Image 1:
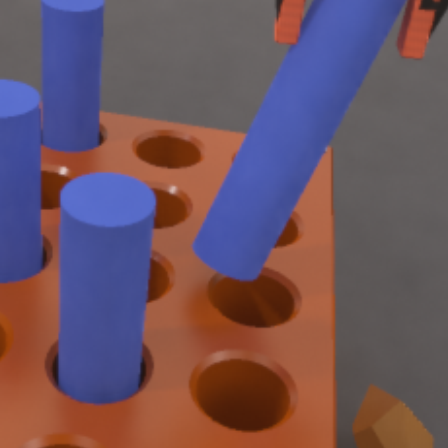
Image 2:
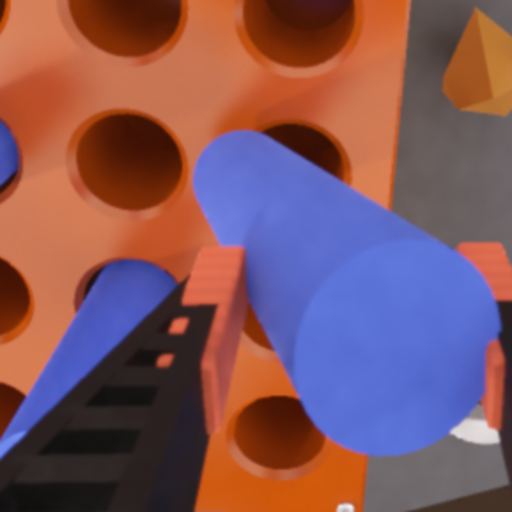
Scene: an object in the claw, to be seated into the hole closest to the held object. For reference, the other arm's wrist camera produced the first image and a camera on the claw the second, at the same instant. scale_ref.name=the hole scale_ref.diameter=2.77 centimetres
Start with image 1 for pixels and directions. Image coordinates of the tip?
(225, 259)
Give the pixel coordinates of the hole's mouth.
(254, 294)
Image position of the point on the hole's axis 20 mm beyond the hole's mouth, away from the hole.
(263, 247)
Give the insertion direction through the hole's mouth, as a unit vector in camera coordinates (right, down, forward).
[-0.09, 0.81, 0.58]
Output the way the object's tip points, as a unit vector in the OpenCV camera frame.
[-0.40, 0.84, 0.36]
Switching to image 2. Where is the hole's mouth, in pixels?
(291, 175)
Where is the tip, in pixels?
(242, 178)
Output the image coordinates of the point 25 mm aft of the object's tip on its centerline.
(261, 198)
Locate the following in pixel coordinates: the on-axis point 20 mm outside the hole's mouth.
(285, 210)
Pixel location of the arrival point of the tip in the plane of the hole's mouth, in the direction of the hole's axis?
(247, 162)
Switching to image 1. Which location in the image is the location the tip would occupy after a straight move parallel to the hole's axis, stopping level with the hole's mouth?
(221, 282)
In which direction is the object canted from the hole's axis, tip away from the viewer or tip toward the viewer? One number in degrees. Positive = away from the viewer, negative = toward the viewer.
-15
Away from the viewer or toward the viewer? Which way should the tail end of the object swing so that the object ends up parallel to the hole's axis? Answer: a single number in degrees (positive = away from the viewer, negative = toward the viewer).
-15
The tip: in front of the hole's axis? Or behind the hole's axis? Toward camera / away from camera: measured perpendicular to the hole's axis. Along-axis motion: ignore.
Behind
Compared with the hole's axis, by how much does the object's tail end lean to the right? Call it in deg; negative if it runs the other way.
16
